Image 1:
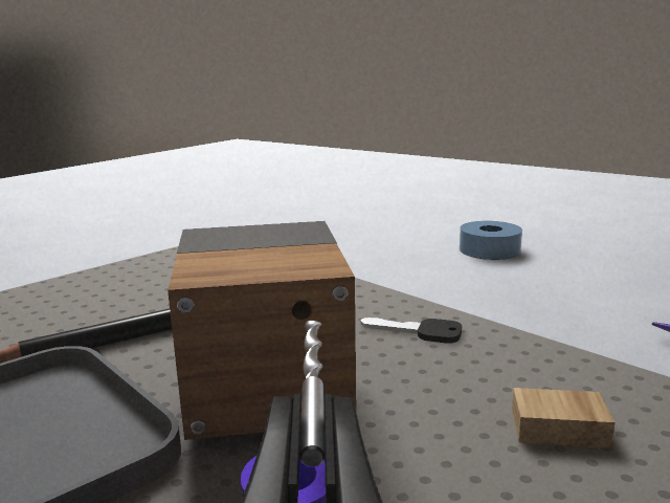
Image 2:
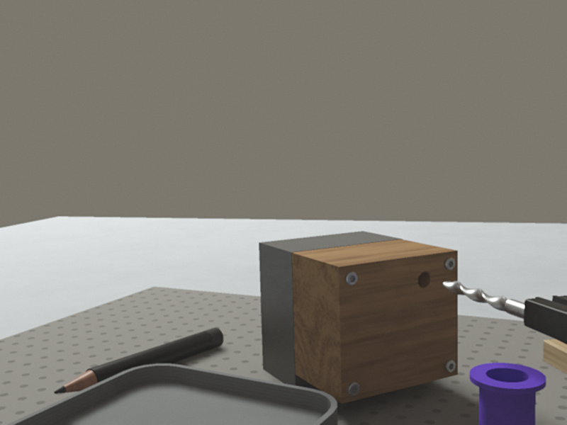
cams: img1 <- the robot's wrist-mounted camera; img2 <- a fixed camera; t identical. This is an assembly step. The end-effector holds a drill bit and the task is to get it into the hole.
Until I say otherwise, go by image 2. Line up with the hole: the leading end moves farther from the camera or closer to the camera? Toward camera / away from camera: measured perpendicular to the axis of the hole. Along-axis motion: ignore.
Closer
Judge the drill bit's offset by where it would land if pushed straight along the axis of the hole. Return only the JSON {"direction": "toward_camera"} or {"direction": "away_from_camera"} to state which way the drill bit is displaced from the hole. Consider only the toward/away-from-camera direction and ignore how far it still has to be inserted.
{"direction": "away_from_camera"}
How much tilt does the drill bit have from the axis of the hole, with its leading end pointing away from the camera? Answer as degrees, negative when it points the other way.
7
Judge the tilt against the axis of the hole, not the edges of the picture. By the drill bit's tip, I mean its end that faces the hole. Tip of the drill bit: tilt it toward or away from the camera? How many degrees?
Toward, 7°
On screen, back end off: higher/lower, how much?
Lower, 3°
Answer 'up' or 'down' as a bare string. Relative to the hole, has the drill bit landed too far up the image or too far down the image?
up
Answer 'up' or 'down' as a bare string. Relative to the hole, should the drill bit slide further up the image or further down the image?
down
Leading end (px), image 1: (313, 324)
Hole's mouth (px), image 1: (301, 311)
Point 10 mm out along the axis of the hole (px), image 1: (305, 322)
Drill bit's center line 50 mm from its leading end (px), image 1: (312, 403)
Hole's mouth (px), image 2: (425, 280)
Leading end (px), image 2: (448, 284)
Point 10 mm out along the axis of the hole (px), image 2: (439, 284)
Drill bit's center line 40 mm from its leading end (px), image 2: (509, 305)
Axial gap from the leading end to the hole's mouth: 12.3 mm
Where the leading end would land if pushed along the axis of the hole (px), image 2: (429, 279)
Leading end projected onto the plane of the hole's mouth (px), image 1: (309, 310)
